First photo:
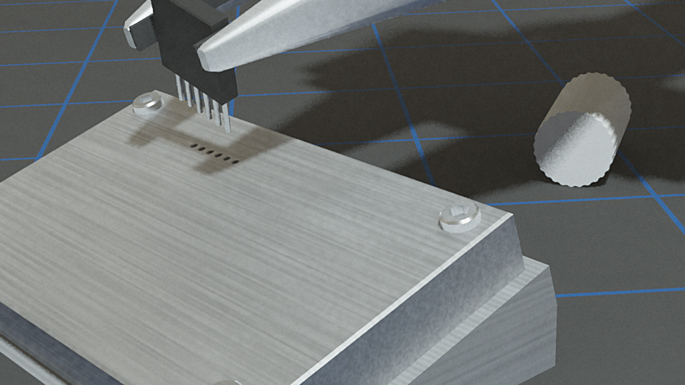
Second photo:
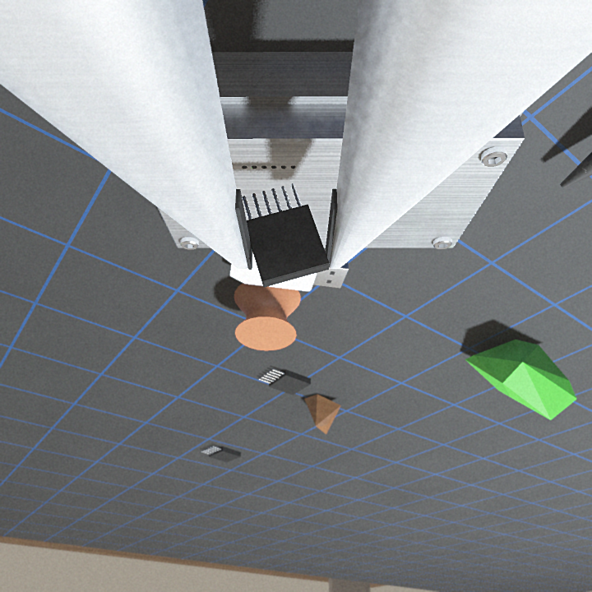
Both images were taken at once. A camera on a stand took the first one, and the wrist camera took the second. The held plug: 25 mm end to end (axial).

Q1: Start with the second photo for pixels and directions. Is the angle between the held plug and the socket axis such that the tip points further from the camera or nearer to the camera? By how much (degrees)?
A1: further, 1.3 degrees

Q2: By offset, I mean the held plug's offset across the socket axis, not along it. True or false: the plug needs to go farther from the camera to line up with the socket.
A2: True

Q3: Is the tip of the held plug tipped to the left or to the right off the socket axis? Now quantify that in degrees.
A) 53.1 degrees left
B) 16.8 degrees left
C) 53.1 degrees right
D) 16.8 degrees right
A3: B

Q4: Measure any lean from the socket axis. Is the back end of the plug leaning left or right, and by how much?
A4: Right, 16.8°

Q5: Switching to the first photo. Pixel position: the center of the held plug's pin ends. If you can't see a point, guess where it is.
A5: [205, 114]

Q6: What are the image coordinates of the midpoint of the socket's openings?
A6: [214, 153]

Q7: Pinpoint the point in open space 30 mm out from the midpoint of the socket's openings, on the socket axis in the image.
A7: [160, 2]

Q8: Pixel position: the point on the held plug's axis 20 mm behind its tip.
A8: [190, 22]

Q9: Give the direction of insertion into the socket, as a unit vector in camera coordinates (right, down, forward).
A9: [0.25, 0.83, 0.51]

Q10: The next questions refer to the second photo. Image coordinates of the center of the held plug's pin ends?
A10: [268, 190]

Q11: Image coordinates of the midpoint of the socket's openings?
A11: [268, 167]

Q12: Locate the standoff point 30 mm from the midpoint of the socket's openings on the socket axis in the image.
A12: [266, 273]

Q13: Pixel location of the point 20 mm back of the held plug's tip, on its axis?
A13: [290, 259]

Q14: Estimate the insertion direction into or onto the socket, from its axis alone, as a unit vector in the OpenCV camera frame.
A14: [0.00, -0.93, 0.36]

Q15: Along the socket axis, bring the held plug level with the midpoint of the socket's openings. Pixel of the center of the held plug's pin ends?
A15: [268, 165]

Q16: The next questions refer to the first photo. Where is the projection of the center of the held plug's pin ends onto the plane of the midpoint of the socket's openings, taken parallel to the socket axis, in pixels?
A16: [217, 150]
